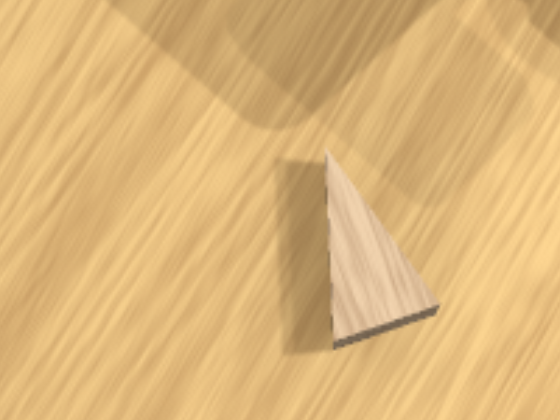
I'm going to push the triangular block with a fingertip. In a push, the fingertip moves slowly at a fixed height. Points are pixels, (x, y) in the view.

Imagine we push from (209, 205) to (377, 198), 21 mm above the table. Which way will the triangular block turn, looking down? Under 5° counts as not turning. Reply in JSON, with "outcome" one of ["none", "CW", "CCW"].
{"outcome": "CW"}
